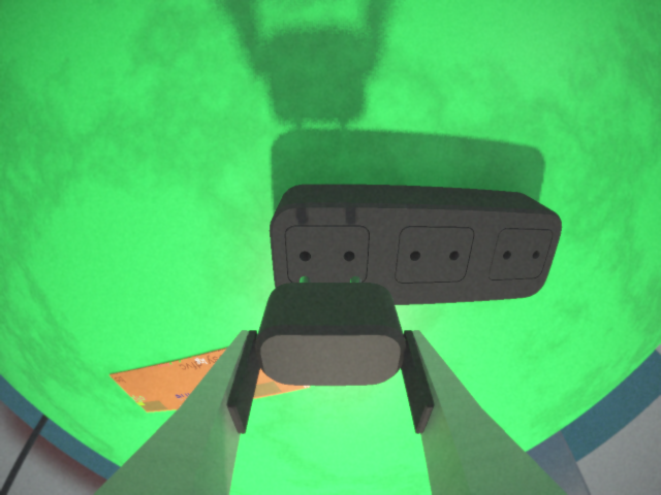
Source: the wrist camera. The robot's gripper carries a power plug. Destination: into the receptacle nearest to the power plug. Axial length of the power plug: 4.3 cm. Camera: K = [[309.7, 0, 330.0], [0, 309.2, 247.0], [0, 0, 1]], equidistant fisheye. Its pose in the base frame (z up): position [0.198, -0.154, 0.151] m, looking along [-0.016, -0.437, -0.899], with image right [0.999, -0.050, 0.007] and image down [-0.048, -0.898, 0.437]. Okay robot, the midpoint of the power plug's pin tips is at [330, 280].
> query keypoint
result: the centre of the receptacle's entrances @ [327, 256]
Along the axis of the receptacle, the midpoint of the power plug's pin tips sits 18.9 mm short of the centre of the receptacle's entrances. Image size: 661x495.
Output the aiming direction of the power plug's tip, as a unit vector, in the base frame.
[0.01, -0.02, -1.00]
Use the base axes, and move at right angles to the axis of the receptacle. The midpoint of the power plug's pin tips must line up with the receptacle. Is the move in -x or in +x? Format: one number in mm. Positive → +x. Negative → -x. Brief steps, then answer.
Move right ≈ -1.3 mm, along [1.00, -0.05, 0.00]
Move away from the camera ≈ -0.5 mm, along [-0.05, -1.00, 0.00]
x: -1.3 × 1.0 + -0.5 × -0.05 = -1.3 mm
Final answer: -1.3
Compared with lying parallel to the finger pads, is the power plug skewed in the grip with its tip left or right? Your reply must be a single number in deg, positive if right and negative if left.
0
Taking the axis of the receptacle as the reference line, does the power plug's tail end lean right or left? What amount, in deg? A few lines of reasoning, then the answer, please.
Tip at [330, 280]
30 mm back along its center line: [330, 332]
If it were straight, that would be at [331, 333]
The difference has a component of 0.7 px left
At about 3.38 px/mm, that's 0.7 / 3.38 = 0.2 mm
Its tail end leans asin(0.2 / 30) = 0° that way
Final answer: 0 degrees
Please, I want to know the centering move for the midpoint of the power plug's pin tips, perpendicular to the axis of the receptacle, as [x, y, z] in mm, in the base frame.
[-1.3, 0.5, 0.0]
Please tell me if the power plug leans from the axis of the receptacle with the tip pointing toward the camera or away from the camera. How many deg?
1 degree away
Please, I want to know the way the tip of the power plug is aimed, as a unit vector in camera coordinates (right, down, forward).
[0.00, -0.42, 0.91]
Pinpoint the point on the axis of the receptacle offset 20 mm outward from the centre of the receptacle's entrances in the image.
[327, 281]
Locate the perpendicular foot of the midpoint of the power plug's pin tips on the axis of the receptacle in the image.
[327, 279]
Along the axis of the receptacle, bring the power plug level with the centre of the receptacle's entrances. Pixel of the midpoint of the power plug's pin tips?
[330, 257]
